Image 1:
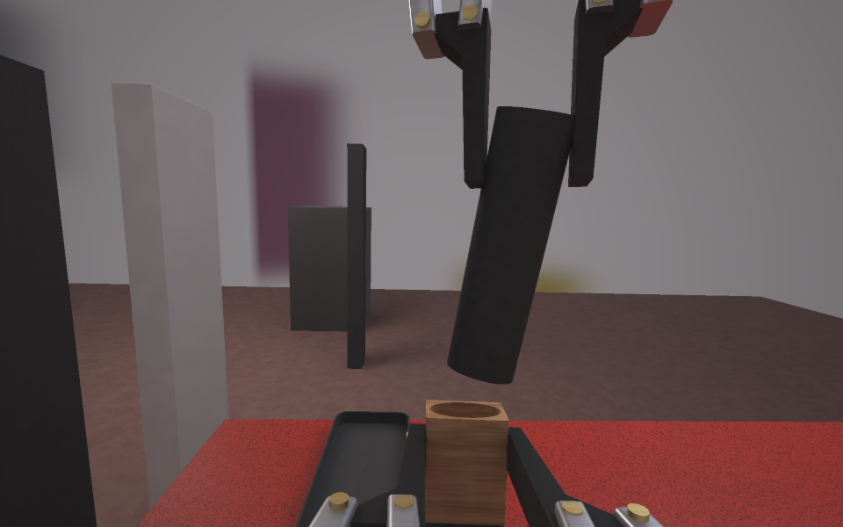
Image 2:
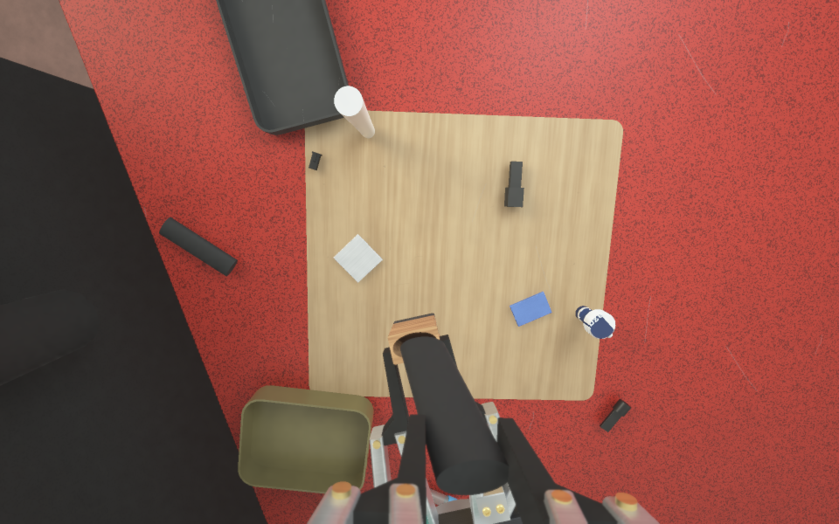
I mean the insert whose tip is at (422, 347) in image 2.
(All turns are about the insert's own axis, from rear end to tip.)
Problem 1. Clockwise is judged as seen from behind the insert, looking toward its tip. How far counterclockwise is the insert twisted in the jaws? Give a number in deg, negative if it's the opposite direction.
-1
